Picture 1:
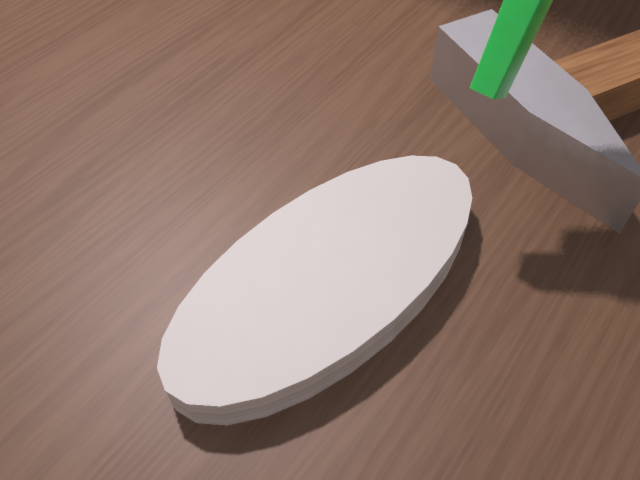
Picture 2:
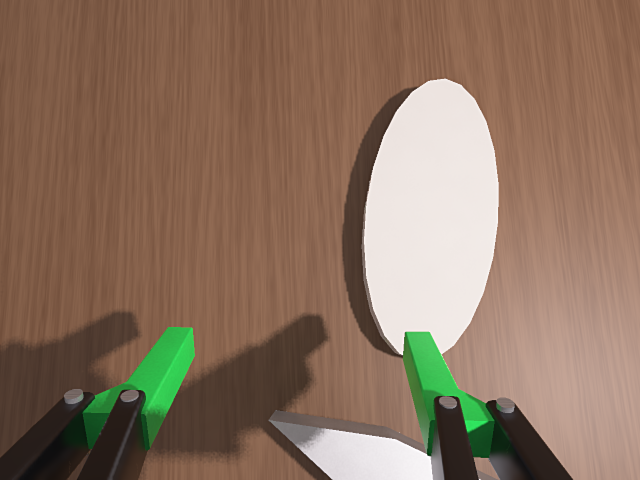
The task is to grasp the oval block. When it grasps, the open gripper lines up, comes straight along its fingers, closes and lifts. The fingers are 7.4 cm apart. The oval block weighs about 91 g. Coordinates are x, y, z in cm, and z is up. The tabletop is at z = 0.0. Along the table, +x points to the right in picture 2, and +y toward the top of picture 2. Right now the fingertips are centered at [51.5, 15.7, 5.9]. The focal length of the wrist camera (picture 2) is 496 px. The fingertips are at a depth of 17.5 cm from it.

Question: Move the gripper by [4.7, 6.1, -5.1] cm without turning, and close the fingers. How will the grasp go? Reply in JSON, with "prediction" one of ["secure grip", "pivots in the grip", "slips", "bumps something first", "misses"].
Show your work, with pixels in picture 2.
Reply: Open fingertips: [326, 212] and [482, 214]
Their height above the table: 0.8 cm
Way in: a finger hits the oval block at [496, 233].
Answer: {"prediction": "bumps something first"}
